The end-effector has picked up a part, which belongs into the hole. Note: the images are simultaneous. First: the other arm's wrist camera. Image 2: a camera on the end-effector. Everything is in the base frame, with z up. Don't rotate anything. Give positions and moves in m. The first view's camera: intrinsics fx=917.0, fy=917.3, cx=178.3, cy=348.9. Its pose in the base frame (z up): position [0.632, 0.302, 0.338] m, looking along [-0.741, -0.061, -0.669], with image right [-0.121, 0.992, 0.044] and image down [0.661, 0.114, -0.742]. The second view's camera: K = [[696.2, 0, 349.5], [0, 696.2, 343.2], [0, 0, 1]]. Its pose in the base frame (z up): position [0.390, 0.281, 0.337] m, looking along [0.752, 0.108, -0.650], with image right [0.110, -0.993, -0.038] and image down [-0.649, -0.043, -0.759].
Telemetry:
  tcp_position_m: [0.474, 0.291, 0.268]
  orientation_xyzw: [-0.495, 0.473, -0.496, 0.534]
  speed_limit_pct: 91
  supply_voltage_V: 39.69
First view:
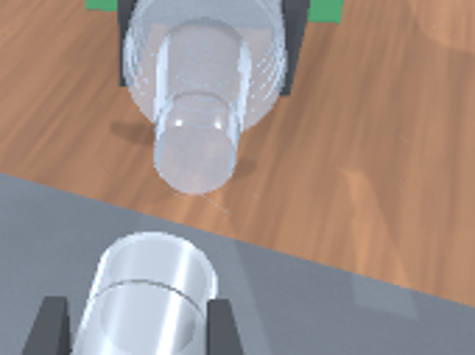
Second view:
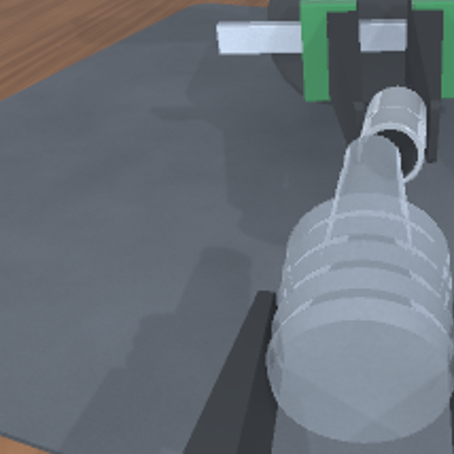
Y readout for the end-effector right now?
0.291 m
